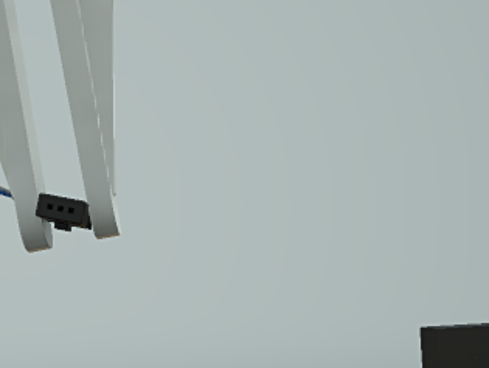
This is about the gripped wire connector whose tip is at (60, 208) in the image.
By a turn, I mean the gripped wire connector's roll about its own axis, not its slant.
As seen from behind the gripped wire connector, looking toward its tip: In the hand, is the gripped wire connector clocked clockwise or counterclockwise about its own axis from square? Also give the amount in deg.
counterclockwise, 22°
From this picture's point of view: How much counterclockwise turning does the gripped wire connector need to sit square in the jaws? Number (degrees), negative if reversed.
22
